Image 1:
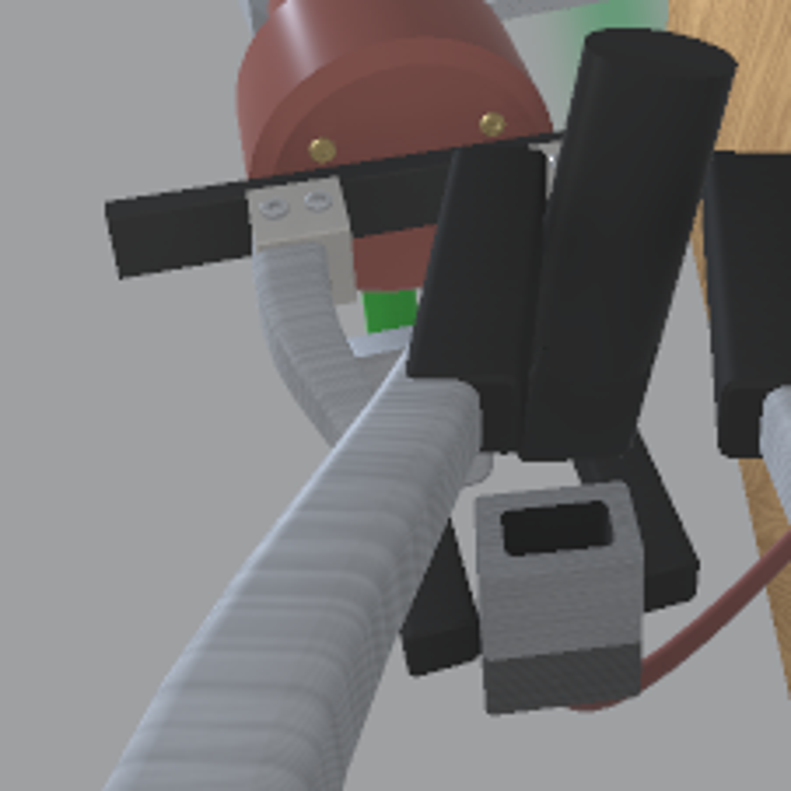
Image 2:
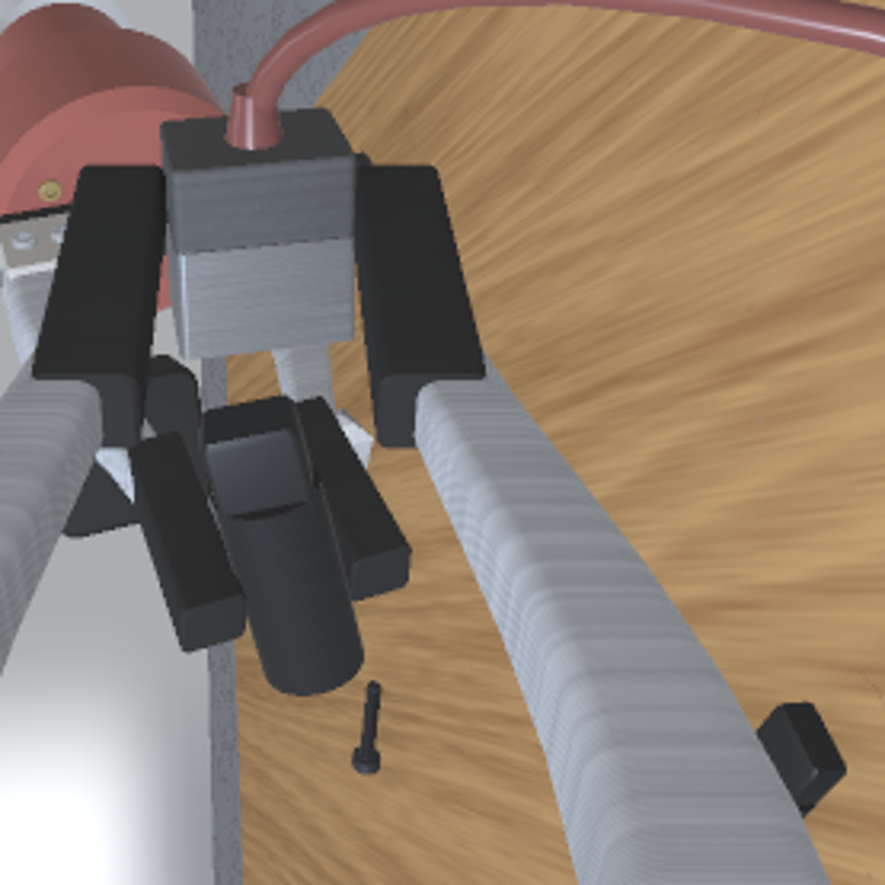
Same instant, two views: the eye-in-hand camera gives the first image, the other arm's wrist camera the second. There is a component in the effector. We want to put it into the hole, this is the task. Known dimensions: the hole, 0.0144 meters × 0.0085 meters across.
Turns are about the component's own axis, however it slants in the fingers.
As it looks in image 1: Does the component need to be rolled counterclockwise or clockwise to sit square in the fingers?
clockwise

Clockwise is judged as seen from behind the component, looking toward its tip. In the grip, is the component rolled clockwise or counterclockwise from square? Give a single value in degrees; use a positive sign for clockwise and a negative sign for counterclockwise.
-18

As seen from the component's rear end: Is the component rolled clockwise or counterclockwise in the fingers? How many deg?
18° counterclockwise

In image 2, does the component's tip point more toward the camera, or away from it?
toward

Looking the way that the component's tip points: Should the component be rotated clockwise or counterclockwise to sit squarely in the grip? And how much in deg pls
18° clockwise
